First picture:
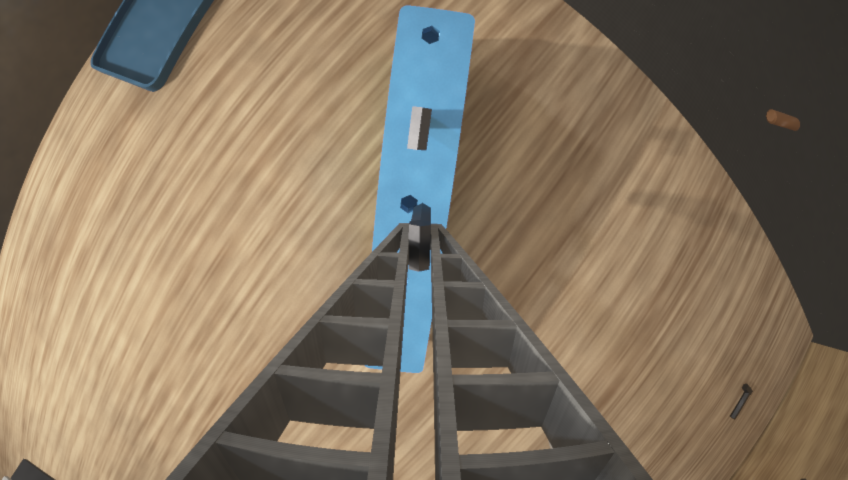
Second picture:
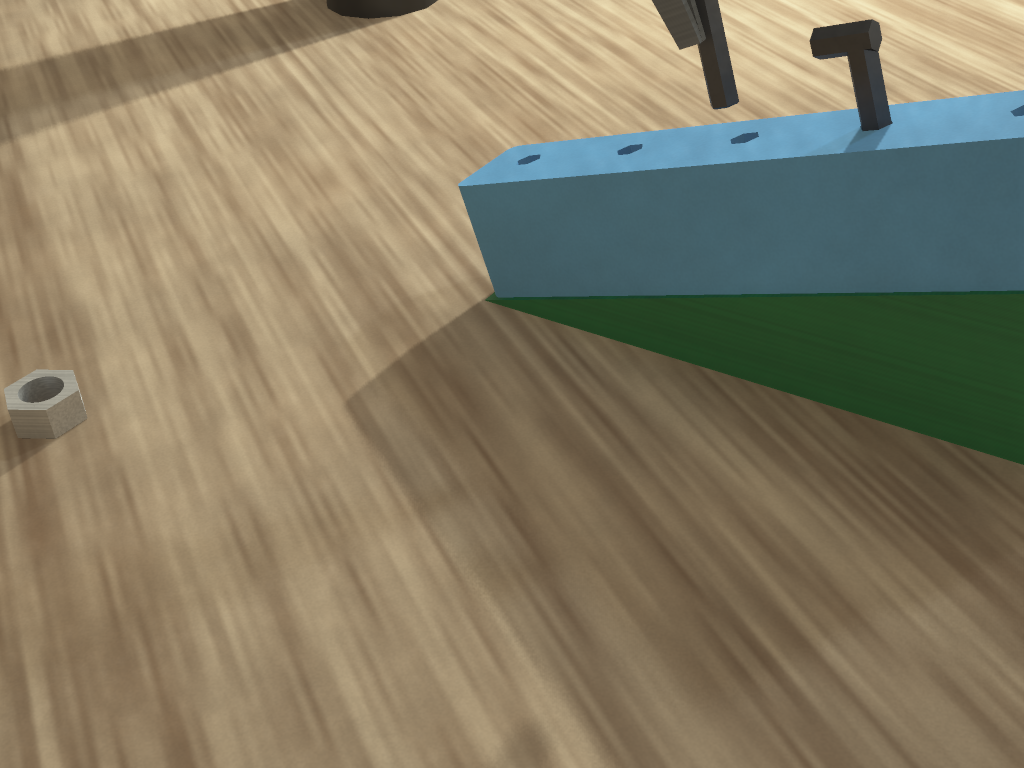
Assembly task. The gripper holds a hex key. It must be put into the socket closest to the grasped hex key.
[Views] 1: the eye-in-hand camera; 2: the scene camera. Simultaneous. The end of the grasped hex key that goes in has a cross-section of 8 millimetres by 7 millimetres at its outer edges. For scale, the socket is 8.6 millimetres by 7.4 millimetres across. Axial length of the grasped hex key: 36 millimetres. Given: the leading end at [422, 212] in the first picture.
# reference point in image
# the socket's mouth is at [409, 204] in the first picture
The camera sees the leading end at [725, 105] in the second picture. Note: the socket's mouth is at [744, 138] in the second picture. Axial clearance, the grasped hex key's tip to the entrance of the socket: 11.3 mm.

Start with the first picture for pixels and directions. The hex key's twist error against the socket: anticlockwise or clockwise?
The twist error is anticlockwise.
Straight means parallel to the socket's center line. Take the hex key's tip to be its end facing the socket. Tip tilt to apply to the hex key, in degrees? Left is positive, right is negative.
+3°
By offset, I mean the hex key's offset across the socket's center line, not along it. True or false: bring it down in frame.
False
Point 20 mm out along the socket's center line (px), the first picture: [408, 215]
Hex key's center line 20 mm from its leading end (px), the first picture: [420, 225]
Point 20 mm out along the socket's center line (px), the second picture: [727, 65]
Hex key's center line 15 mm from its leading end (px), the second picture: [713, 48]
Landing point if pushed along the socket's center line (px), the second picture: [735, 146]
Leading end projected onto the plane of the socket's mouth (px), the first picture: [421, 205]
